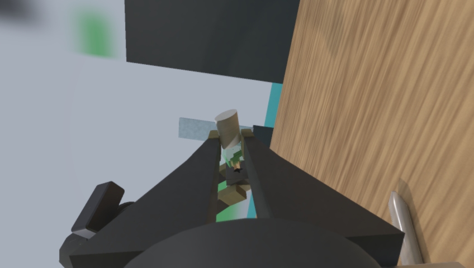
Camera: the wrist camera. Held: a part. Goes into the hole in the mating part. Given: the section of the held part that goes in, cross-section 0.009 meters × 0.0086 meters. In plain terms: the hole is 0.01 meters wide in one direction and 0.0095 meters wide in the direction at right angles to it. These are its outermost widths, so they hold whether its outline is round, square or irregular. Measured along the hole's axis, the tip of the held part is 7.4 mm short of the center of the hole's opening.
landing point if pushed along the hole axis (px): [236, 170]
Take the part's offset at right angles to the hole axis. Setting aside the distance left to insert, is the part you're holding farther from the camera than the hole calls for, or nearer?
Nearer
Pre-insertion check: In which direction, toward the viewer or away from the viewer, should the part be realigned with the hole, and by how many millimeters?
Away from the viewer, 2.1 mm
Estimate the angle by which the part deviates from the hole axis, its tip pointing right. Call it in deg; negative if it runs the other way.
+6
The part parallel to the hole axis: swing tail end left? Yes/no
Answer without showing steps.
no
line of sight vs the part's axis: 33°
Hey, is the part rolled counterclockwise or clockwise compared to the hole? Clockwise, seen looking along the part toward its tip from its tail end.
counterclockwise
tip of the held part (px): [236, 166]
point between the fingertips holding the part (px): [230, 140]
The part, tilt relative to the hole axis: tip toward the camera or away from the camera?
away
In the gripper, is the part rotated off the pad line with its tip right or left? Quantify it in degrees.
right, 7°
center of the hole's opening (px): [237, 169]
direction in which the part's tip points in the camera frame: [0.12, 0.69, 0.72]
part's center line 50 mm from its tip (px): [229, 131]
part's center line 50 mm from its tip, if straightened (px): [236, 125]
